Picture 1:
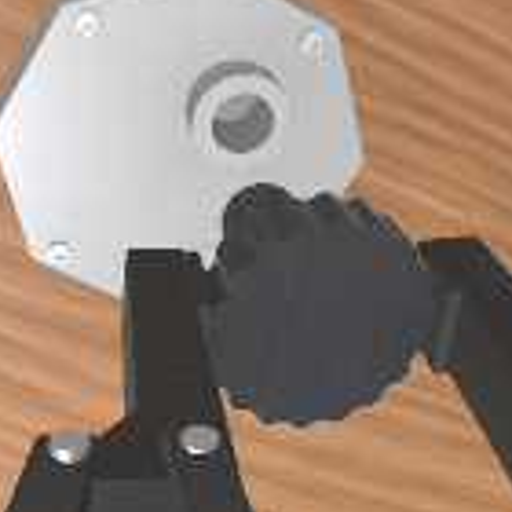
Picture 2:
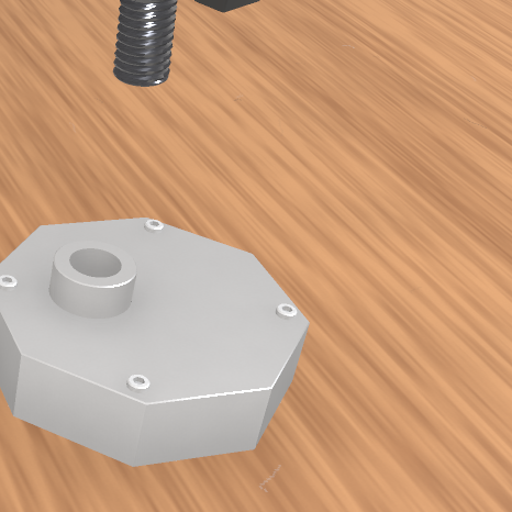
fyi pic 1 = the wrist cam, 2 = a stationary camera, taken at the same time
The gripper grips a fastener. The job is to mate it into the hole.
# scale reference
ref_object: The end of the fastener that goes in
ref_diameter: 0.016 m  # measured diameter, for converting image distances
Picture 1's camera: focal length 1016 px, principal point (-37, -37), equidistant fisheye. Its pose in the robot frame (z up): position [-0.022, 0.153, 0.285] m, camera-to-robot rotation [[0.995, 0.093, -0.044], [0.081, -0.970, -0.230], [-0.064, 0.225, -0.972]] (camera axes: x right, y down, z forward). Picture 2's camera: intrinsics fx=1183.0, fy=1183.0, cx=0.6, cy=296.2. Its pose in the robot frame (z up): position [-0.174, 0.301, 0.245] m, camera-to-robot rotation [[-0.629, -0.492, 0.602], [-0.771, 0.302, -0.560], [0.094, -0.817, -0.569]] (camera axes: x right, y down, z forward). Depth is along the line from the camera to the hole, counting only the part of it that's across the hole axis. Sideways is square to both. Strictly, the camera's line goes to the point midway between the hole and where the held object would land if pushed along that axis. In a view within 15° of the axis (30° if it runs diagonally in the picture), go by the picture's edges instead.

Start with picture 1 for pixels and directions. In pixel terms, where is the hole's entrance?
(243, 123)
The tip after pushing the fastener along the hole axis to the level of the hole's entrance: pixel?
(201, 90)
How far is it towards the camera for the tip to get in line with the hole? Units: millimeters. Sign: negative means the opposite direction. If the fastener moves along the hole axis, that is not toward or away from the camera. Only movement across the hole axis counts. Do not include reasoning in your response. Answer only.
-14.0
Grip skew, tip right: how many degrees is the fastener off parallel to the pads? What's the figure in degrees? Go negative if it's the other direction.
-2
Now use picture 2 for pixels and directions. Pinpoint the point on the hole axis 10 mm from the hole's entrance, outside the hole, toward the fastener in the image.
(99, 236)
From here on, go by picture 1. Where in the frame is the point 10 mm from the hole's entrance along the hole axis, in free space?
(250, 138)
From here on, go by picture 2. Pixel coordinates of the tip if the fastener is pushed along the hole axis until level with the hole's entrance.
(103, 289)
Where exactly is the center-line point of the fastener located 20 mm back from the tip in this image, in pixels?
(147, 7)
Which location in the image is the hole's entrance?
(95, 262)
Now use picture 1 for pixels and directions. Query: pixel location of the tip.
(258, 218)
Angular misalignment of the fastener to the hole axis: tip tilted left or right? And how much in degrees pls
left, 4°
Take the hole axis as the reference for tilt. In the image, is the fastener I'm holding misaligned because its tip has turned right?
No
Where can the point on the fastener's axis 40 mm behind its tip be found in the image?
(318, 318)
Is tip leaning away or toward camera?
away
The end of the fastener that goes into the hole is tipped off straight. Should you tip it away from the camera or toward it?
toward
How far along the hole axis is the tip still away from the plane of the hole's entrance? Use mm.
73.0 mm
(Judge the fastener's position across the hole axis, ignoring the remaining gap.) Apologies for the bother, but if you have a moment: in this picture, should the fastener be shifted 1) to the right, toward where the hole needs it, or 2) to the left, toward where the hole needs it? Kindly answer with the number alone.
1
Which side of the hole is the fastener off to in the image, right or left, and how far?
Left, 6.0 mm
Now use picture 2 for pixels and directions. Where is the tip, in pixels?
(140, 75)
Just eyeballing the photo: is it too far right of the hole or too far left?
It's too far right.
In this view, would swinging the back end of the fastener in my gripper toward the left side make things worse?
Yes
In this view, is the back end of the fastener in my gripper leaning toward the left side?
Yes
